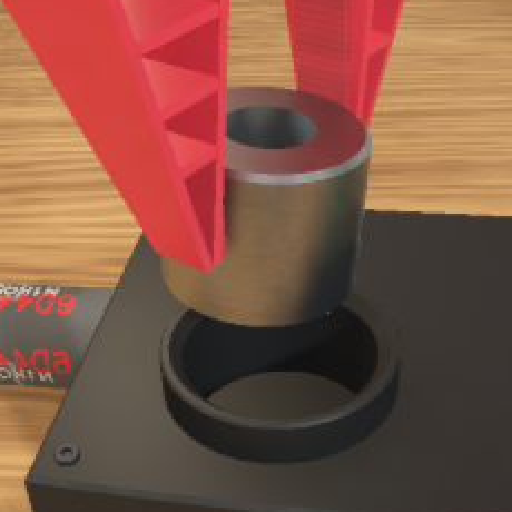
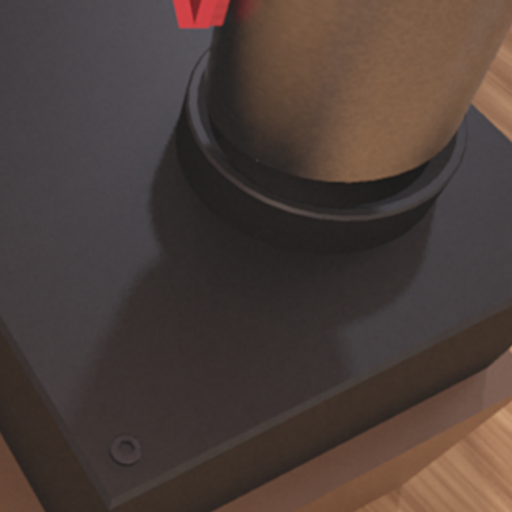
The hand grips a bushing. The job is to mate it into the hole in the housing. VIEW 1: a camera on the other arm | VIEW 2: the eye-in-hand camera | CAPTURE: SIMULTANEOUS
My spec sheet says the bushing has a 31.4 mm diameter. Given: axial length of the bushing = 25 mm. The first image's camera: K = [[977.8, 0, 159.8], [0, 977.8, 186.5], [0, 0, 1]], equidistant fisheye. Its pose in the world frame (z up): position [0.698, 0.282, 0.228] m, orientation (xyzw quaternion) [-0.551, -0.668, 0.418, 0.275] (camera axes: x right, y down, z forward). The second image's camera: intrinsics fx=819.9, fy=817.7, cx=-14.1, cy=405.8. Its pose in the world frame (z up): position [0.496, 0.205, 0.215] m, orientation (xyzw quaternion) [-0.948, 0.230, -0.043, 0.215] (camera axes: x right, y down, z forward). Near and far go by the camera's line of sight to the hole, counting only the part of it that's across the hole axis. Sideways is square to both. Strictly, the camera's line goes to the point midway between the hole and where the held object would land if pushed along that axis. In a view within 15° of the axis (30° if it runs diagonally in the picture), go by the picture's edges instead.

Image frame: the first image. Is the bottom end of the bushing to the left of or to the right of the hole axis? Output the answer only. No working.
left
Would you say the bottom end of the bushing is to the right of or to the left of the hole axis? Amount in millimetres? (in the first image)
left, 3.0 mm
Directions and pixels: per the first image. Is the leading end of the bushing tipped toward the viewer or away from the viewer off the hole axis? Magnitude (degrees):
toward, 1 degree
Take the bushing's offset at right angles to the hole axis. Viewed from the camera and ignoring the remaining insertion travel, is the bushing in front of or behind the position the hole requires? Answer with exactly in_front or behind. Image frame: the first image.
behind
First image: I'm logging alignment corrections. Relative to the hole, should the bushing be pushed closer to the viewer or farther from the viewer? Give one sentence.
It should be pushed closer to the viewer.
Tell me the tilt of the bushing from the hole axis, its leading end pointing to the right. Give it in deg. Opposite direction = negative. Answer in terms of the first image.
-6
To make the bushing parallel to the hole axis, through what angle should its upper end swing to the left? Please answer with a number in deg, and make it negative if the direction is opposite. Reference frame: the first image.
+6
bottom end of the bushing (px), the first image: [258, 267]
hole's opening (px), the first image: [279, 342]
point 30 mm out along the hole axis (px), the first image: [274, 180]
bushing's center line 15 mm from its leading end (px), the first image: [264, 186]
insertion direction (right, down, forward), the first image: [0.09, 0.86, 0.50]
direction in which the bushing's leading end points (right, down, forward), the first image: [-0.01, 0.87, 0.50]
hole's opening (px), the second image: [325, 107]
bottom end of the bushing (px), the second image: [329, 90]
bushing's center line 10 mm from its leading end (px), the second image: [353, 20]
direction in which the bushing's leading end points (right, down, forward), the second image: [0.09, 0.49, 0.87]
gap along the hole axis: 9.7 mm
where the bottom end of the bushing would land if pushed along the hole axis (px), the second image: [304, 145]
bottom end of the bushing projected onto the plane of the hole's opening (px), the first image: [260, 314]
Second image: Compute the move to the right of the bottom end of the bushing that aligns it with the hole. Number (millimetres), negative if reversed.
+0.4
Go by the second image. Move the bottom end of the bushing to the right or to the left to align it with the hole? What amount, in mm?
right, 0.4 mm
